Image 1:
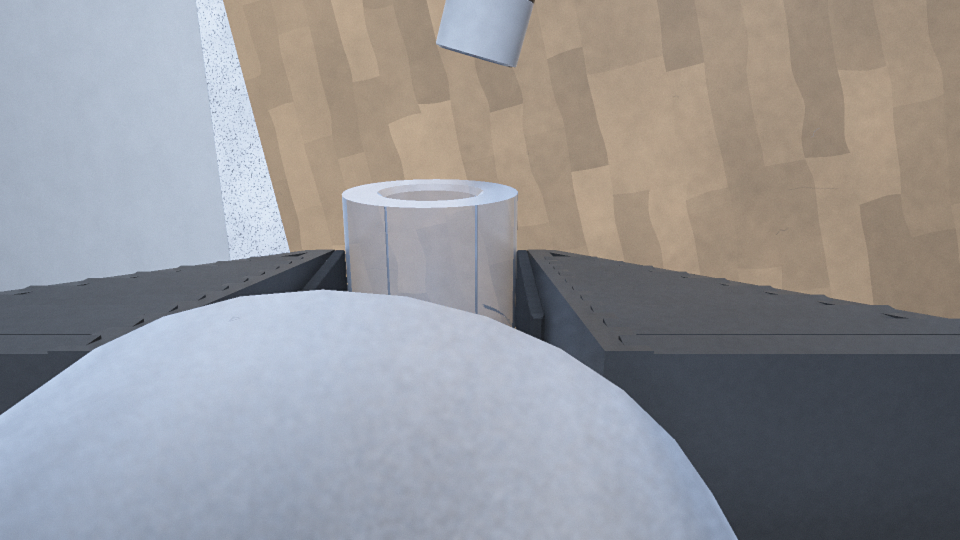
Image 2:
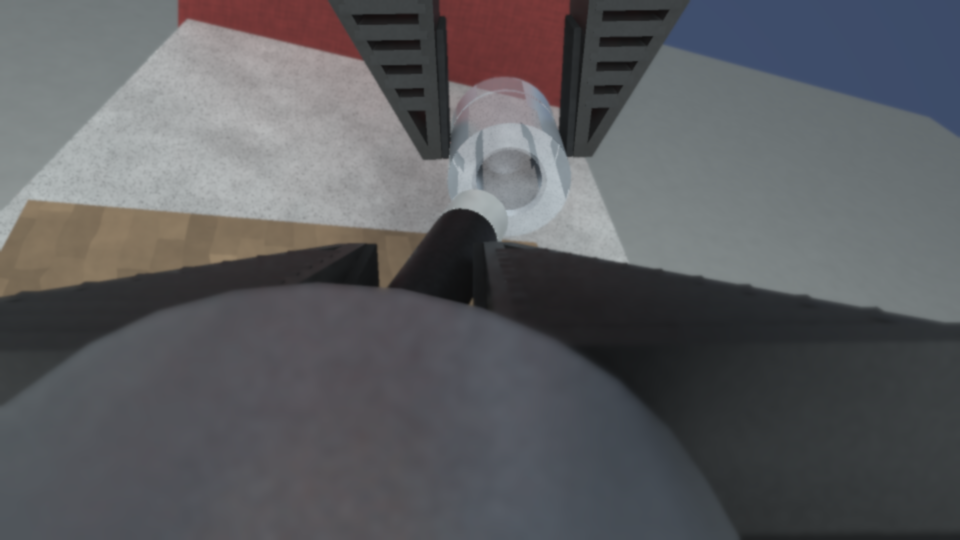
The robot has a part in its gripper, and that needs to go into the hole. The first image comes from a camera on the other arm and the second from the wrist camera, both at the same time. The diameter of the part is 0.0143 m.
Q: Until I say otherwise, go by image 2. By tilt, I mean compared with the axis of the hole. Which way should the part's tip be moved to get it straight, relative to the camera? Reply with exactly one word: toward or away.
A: toward
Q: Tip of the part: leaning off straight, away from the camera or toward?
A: Away
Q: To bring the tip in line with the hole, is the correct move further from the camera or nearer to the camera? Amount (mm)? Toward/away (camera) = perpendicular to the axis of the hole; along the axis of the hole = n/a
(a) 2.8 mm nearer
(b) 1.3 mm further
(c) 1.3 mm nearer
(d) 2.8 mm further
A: d
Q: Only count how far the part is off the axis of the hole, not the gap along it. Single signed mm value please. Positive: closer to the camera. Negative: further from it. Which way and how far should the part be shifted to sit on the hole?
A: -2.8
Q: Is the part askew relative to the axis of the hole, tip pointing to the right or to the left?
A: Right
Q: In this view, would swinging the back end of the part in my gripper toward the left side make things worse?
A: Yes
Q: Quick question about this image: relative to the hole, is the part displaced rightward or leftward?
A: It's displaced leftward.
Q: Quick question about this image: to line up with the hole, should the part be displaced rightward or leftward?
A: It should be displaced rightward.
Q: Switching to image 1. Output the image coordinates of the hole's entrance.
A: [430, 191]
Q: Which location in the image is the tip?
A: [475, 57]
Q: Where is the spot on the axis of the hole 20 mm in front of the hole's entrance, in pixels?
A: [428, 78]
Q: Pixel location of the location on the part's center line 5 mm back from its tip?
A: [483, 27]
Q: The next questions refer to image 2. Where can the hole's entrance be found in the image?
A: [509, 182]
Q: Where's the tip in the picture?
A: [477, 218]
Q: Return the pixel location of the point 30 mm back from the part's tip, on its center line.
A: [436, 284]
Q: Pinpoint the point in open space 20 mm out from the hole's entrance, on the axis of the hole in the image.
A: [513, 219]
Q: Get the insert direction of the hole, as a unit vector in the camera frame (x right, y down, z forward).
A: [-0.01, -0.54, 0.84]
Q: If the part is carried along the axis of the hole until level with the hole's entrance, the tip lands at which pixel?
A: [477, 175]
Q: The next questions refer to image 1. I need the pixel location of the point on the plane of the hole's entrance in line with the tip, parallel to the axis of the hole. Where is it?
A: [475, 193]
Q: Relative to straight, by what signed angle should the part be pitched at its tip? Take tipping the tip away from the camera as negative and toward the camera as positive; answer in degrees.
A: +4°
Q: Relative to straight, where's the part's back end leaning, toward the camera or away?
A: It's leaning toward the camera.
